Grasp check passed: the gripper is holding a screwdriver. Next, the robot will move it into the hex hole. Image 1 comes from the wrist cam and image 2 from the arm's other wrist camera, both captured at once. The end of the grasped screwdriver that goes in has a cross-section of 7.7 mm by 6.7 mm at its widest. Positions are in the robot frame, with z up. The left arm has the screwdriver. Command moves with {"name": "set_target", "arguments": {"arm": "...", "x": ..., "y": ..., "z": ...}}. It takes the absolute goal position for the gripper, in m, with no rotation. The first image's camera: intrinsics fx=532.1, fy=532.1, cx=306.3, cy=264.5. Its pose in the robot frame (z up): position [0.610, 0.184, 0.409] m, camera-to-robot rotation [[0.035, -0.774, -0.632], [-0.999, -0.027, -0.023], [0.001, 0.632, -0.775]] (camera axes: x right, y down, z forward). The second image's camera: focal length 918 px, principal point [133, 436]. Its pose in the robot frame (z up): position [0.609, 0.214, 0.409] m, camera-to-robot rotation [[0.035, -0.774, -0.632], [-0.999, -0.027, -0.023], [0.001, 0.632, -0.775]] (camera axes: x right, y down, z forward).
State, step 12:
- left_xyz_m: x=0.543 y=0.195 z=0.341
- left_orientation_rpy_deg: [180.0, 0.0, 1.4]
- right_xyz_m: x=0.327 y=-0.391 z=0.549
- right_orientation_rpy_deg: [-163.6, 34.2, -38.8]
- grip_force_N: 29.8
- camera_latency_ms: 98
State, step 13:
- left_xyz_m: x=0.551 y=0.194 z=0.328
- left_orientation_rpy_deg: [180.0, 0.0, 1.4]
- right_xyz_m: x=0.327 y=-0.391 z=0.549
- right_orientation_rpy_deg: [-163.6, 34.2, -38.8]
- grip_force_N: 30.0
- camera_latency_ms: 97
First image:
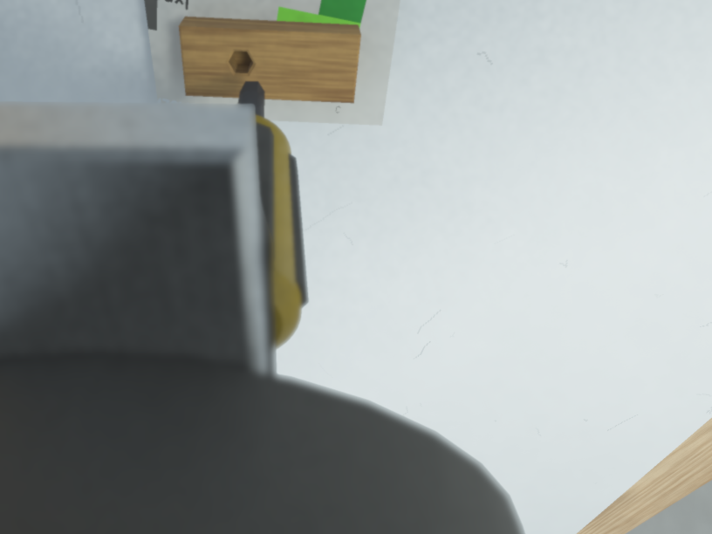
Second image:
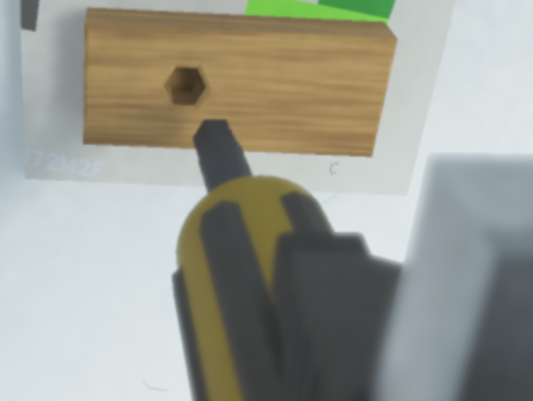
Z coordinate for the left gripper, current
0.328
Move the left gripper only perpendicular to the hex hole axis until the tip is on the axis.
{"name": "set_target", "arguments": {"arm": "left", "x": 0.555, "y": 0.199, "z": 0.328}}
